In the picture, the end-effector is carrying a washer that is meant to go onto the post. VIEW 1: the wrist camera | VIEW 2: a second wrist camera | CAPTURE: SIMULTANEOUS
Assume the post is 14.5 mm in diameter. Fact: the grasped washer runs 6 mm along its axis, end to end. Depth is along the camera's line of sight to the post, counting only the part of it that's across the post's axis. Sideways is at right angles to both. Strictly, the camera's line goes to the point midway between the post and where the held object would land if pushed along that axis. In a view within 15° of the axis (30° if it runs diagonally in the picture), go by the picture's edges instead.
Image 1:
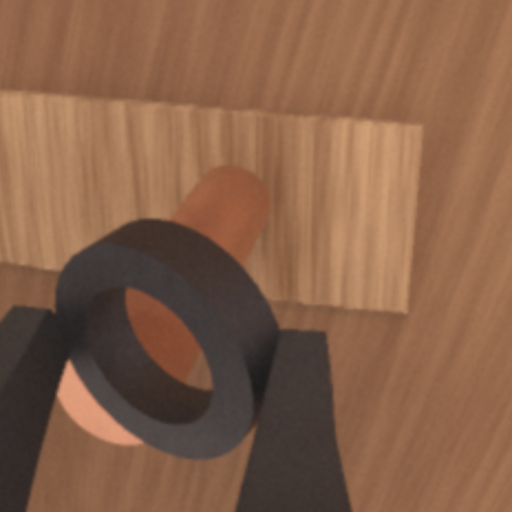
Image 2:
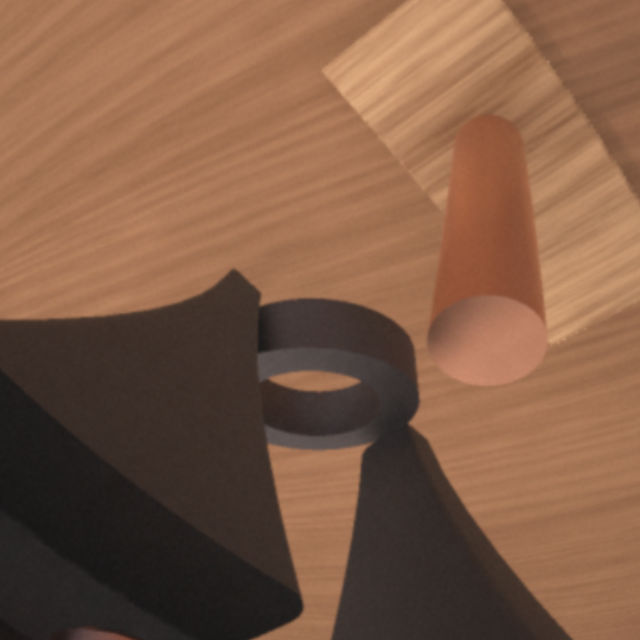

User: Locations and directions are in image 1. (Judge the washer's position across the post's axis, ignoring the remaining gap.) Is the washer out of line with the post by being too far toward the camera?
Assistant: Yes

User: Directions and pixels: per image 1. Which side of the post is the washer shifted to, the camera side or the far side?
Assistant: The camera side, 19.4 mm.

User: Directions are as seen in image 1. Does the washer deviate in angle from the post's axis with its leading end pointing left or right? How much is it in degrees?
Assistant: Right, 14.8°

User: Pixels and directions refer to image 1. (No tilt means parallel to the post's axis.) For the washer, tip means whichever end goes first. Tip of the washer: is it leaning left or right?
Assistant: Right.
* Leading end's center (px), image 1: [184, 326]
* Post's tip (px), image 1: [109, 397]
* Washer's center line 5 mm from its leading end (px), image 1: [154, 351]
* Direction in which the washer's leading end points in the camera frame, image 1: [0.33, -0.30, 0.89]
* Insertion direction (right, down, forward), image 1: [0.03, -0.32, 0.95]
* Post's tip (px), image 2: [487, 343]
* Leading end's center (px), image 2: [315, 359]
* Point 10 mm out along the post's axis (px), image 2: [484, 405]
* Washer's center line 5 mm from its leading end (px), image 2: [314, 395]
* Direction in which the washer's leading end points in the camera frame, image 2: [-0.01, -0.65, 0.76]
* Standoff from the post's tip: 0.53 cm
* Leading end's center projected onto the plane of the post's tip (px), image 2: [325, 330]
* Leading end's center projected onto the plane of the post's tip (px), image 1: [199, 299]

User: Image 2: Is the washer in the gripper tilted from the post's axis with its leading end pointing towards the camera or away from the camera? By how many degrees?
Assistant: Towards, 11.6°
